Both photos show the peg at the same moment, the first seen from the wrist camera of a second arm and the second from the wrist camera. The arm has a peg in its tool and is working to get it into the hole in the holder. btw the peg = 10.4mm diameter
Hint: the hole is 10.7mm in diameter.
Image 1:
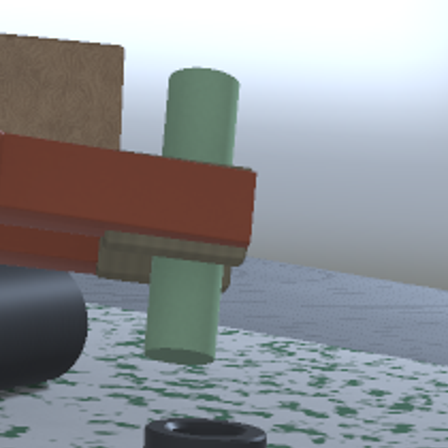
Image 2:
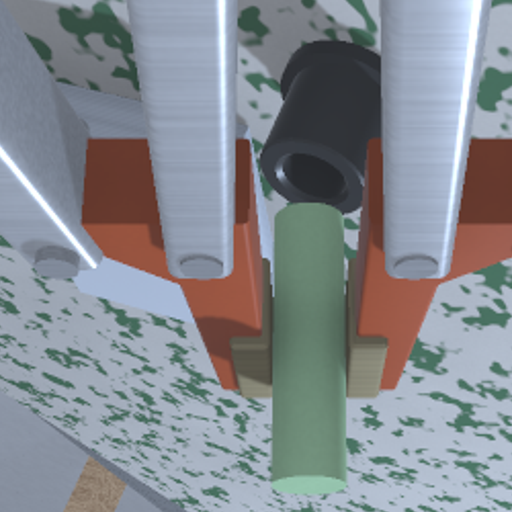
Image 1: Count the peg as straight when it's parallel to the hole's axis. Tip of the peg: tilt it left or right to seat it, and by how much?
Right by 2°
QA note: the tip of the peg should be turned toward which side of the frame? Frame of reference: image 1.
Right
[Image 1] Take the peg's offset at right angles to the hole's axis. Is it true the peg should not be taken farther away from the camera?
Yes
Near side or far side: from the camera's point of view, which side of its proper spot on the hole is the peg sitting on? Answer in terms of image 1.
Far side
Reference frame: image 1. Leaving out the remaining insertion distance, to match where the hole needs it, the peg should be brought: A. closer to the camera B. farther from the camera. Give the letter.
A
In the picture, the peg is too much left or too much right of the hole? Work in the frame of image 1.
Too much left
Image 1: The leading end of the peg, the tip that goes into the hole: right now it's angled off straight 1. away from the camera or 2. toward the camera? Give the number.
2
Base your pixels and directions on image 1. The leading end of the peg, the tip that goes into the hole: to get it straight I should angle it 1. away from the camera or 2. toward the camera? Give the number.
1
